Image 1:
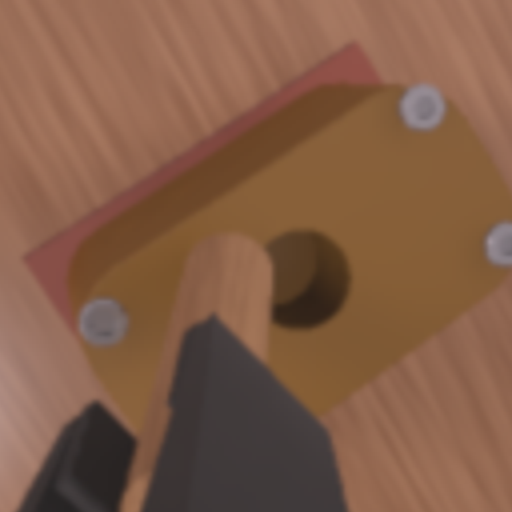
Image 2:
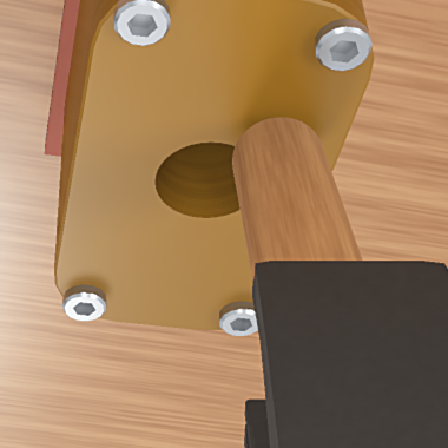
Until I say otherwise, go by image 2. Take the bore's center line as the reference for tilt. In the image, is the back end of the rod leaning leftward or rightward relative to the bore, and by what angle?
Rightward, 3°
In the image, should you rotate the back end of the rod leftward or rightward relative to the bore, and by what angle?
Leftward, 3°
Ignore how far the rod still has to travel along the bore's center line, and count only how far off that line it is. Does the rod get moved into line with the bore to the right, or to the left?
left
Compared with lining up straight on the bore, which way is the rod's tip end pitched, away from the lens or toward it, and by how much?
Away from the lens, 19°
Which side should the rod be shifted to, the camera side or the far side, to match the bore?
The far side, 5.5 mm.
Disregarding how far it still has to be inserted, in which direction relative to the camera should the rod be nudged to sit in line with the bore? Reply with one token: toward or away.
away
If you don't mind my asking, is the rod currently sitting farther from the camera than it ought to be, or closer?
closer
